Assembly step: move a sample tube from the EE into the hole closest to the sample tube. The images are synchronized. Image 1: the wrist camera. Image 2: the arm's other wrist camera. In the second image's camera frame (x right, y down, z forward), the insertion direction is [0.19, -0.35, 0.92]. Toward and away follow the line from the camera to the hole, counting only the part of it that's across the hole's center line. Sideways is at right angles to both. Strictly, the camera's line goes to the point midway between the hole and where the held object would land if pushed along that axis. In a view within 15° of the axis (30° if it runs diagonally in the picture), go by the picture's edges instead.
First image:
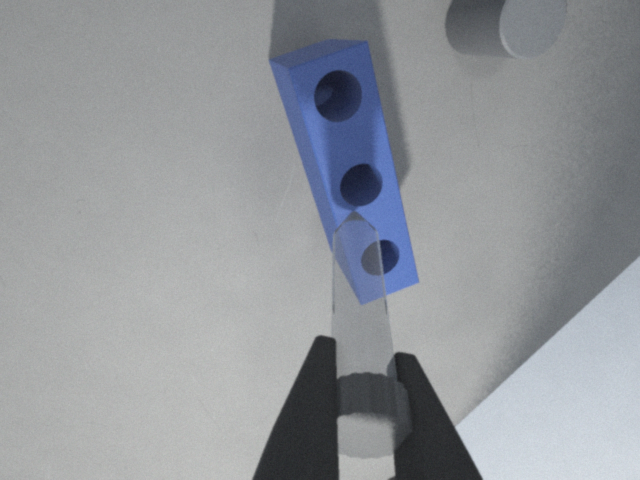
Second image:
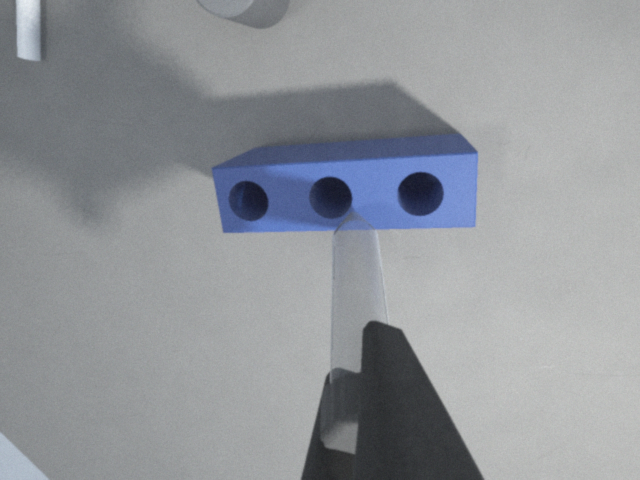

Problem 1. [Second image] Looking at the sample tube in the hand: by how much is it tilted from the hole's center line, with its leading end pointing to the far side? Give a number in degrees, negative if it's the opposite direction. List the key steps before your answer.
Leading end at (353, 215)
50 mm back along its center line: (357, 286)
If it were straight, that would be at (338, 254)
The difference has a component of 22.6 px to the far side
At about 2.28 px/mm, that's 22.6 / 2.28 = 9.9 mm
Its rear end leans asin(9.9 / 50) = 11° that way, so its leading end points to the near side
Answer: -11
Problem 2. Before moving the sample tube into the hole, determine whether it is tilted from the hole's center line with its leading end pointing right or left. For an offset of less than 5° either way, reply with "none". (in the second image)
Left
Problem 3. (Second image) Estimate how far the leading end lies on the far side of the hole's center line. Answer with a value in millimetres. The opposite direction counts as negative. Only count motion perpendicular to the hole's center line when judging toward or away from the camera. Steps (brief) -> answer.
The second image: leading end at (353, 215), hole at (330, 198)
The first image: leading end at (354, 215), hole at (361, 185)
Let g be the gap along the axis, d the offset away from the second image's camera, and s the offset to the right in the second image
s ≈ 14.5 mm
In the second image it looks 1.1 mm out along the axis: 0.31 g + 0.95 d - 0.1 s = 1.1
In the first image it looks 8.0 mm out along the axis: 0.44 g - 0.76 d + 0.48 s = 8.0
Solving: g = 4.5 mm, d = 1.2 mm
Answer: 1.2
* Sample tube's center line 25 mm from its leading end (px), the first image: (356, 247)
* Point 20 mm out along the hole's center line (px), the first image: (375, 199)
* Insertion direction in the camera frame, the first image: [-0.23, -0.43, 0.88]
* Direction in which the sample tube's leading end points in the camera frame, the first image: [0.03, -0.61, 0.79]
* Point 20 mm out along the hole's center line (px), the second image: (323, 209)
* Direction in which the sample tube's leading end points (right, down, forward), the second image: [0.03, -0.61, 0.79]
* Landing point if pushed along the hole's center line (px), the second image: (354, 213)
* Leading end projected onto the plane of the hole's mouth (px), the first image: (351, 212)
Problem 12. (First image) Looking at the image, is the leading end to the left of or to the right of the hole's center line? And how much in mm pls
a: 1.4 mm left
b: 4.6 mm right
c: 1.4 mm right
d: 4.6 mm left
d
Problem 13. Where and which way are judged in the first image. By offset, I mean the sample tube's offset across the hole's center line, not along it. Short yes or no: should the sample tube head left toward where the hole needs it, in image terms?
No
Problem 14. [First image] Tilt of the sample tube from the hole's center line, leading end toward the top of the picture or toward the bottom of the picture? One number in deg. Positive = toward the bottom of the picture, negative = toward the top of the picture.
-12
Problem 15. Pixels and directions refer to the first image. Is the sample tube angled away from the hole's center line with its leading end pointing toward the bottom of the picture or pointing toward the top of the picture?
Up
